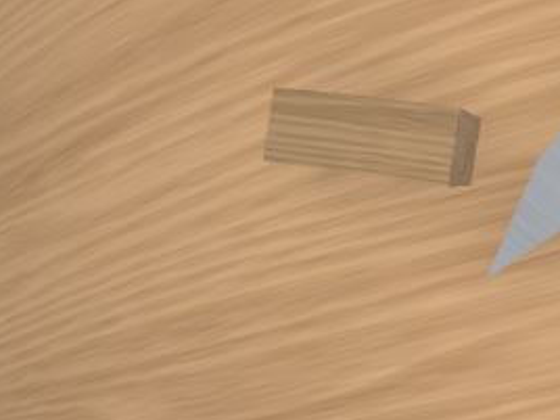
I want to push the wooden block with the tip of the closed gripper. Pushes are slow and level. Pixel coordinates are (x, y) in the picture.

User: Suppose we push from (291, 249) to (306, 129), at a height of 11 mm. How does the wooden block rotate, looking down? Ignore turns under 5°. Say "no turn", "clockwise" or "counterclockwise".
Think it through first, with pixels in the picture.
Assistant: In the picture, it goes mostly up.
The center of mass is at (374, 137). Projected to the push's height, it's at (382, 139).
The push's line passes left of the center of mass.
Pushing up, left of the center of mass, turns it clockwise.
Answer: clockwise
